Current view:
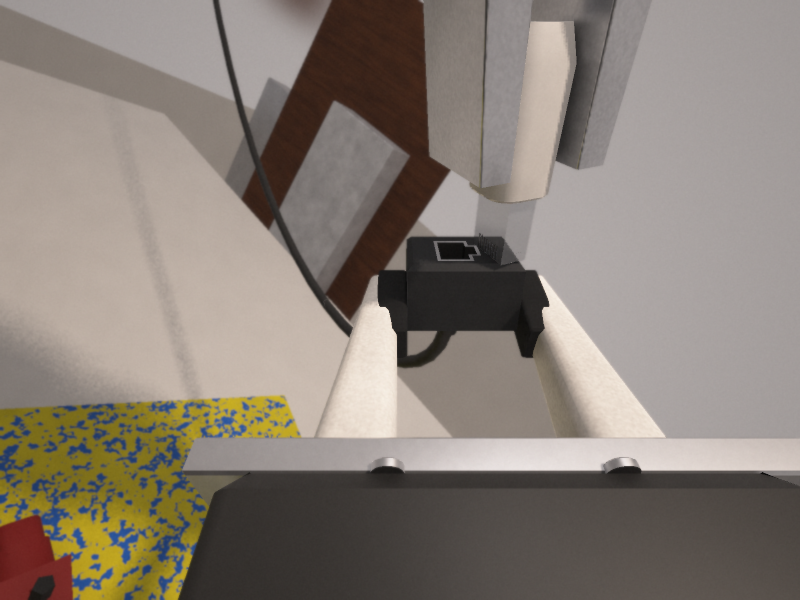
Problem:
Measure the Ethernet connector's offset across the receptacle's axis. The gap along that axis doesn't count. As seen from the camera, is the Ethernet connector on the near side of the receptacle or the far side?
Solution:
near
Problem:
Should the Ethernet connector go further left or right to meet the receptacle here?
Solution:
left
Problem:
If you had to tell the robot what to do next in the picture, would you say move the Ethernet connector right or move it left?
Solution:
I'd say move it left.
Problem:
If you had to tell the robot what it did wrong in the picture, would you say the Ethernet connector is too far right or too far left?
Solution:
I'd say it's too far right.
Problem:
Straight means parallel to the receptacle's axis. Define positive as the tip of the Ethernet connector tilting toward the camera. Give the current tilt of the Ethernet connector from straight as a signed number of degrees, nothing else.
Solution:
-7
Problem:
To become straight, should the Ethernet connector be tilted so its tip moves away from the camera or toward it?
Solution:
It should be tilted so its tip moves toward the camera.
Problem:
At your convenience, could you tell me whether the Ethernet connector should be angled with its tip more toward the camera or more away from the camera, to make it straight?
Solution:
Toward
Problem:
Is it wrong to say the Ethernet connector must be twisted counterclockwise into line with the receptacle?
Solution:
Yes
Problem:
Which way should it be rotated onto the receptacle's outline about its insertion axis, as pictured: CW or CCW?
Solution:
CW
